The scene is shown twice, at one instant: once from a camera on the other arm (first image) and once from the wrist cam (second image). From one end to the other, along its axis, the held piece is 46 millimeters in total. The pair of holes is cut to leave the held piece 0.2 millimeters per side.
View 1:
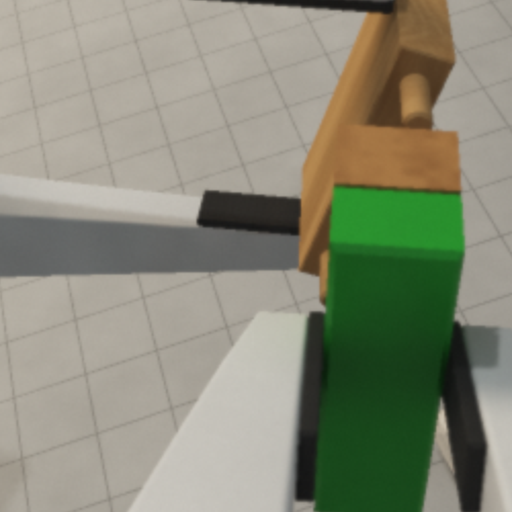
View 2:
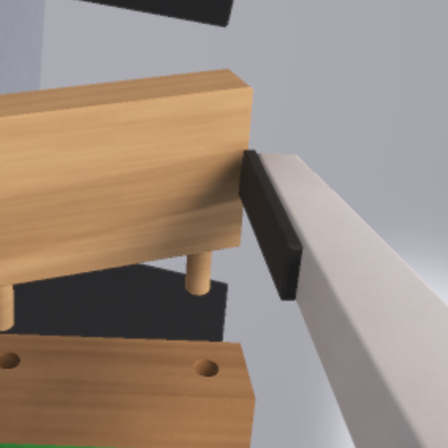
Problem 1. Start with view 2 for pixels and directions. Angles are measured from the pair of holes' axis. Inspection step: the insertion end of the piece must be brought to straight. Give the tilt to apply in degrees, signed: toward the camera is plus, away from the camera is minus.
2°

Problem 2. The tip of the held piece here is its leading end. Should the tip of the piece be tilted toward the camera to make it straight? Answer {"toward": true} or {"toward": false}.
{"toward": true}

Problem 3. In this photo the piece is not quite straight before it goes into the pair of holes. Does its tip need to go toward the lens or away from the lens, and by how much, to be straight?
Toward the lens, 2°

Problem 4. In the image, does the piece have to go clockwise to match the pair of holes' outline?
Yes.

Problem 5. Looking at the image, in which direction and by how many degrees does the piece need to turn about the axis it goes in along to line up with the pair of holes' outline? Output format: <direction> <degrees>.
clockwise 17

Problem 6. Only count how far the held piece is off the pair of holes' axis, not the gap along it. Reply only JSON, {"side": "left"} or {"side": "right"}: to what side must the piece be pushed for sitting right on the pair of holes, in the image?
{"side": "right"}

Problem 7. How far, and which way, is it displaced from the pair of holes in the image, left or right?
2 mm left

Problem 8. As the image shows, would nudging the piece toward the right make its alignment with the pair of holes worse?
No

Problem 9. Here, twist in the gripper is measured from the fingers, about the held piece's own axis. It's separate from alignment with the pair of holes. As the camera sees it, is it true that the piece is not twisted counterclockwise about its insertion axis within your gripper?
No

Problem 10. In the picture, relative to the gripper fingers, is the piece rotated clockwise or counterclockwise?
It's rotated counterclockwise.

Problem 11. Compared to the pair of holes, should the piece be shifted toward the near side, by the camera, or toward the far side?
Toward the far side, 2 mm.
